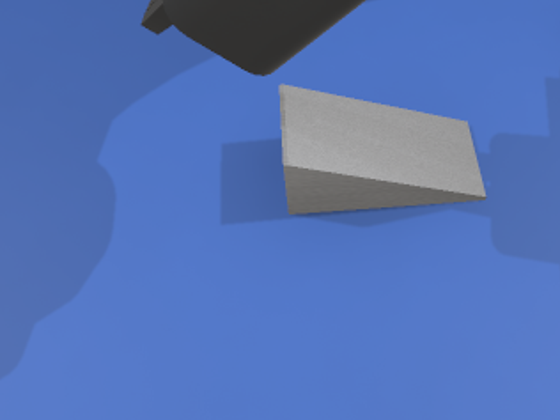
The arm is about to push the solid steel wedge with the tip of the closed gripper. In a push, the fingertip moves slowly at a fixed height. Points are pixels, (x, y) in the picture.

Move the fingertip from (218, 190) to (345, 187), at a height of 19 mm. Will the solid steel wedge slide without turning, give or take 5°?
No.
